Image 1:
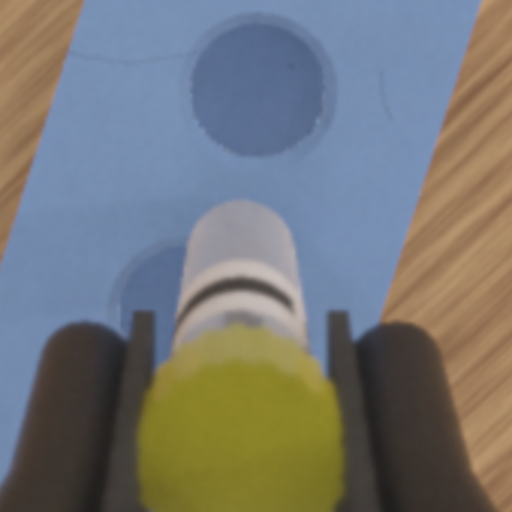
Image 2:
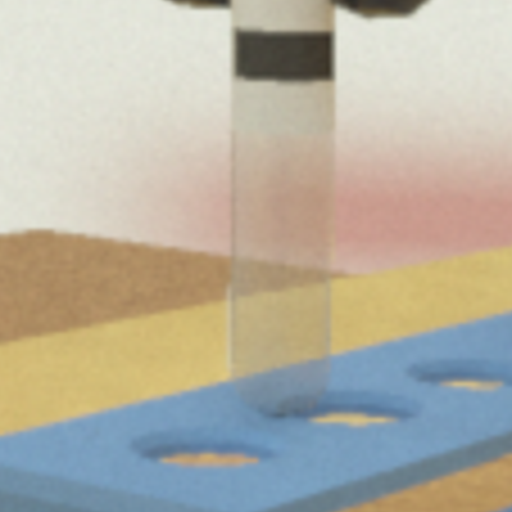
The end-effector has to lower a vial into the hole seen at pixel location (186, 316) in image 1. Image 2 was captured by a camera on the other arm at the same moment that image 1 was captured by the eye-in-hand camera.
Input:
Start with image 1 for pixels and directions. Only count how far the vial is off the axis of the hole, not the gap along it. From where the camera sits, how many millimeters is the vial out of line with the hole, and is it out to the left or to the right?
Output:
5.2 mm, to the right

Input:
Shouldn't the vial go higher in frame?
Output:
No

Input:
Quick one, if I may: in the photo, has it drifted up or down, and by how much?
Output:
Up, 7.0 mm
